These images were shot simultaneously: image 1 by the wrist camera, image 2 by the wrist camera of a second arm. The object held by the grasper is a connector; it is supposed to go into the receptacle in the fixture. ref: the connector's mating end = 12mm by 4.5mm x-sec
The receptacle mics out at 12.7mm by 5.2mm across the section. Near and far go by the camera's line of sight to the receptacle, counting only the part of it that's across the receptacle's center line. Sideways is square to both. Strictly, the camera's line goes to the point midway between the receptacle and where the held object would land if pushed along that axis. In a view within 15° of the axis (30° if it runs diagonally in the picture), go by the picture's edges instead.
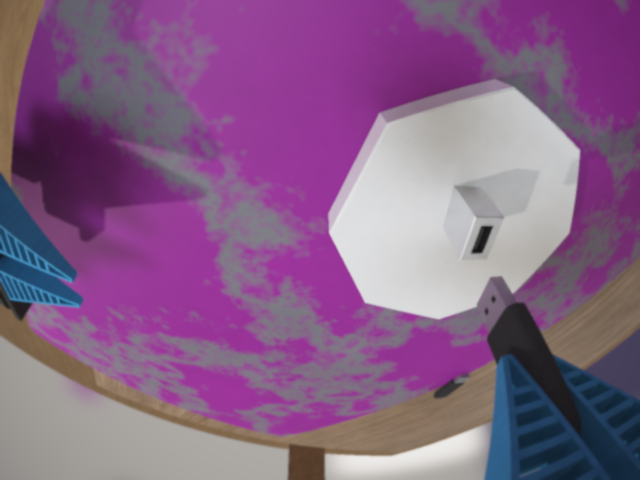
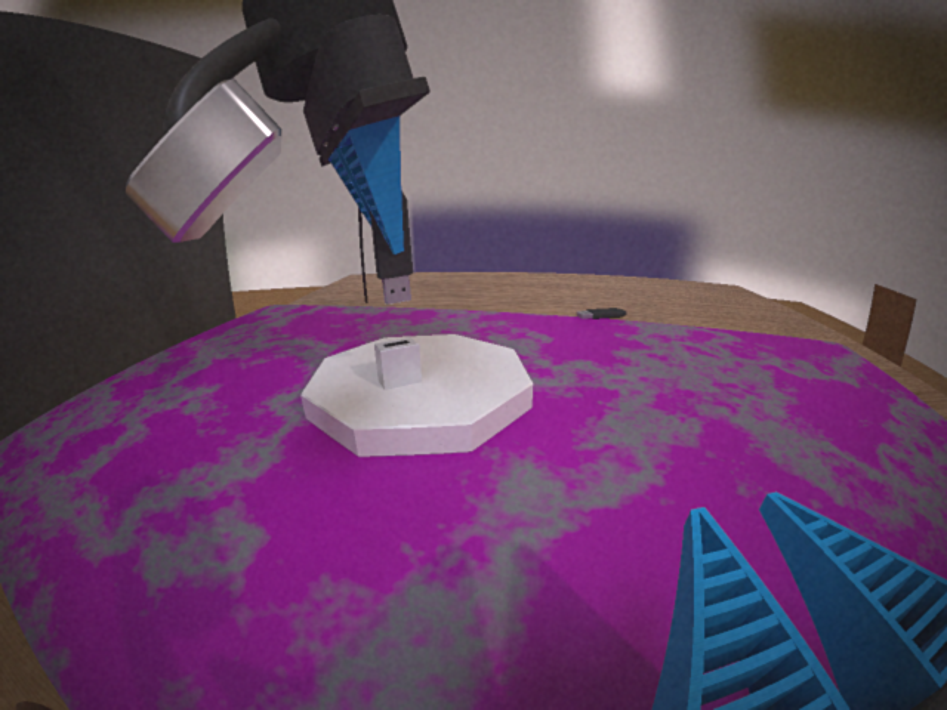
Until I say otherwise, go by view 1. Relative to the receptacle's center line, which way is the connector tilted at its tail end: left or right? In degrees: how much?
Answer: Right, 2°
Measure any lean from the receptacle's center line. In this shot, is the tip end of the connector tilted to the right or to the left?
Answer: It's tilted to the left.
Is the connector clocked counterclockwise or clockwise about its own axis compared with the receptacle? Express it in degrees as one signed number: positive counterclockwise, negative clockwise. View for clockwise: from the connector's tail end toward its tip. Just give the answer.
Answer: -1
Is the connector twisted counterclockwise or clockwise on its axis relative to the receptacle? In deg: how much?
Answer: Clockwise, 1°
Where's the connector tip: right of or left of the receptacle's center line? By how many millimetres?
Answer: Left, 6 mm
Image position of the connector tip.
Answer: [488, 290]
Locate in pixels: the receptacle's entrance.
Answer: [481, 239]
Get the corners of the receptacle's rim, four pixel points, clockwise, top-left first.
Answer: [481, 225], [493, 225], [482, 253], [470, 253]
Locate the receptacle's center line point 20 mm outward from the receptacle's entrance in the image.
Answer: [505, 280]
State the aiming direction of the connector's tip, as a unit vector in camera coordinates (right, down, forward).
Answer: [-0.02, -0.61, 0.79]
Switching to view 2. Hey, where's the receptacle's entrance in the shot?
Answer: [396, 343]
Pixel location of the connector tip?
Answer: [398, 301]
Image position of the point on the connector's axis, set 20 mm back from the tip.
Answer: [393, 258]
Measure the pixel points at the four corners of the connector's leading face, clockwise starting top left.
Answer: [384, 303], [408, 298], [411, 300], [386, 304]
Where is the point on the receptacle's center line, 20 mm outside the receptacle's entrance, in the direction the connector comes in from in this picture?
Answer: [393, 304]
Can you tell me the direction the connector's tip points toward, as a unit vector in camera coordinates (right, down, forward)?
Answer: [0.06, 0.93, 0.36]
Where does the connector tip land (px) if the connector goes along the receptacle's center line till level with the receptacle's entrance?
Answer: [401, 348]
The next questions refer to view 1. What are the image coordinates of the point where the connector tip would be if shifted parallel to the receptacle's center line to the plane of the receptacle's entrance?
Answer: [463, 240]
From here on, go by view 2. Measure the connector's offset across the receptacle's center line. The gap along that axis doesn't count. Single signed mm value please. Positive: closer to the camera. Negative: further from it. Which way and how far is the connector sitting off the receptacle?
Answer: 7
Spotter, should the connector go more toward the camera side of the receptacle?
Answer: No
